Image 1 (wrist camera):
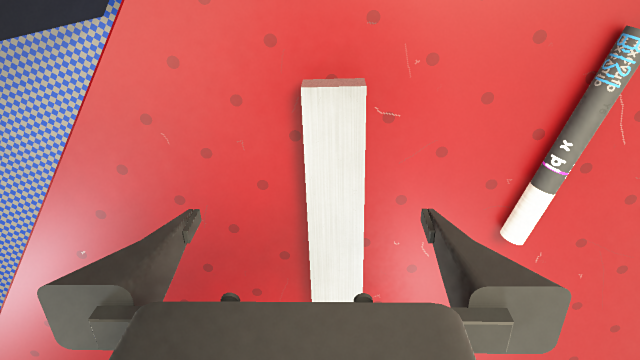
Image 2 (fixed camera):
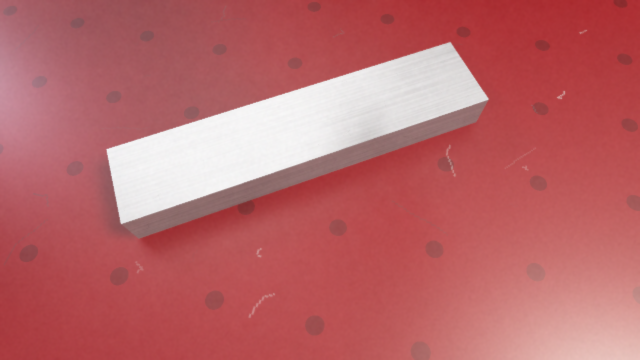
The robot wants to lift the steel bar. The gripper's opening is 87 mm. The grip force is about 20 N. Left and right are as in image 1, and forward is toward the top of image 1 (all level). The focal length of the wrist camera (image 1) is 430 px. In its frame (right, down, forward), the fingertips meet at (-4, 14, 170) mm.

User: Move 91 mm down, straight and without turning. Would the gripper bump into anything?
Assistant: No
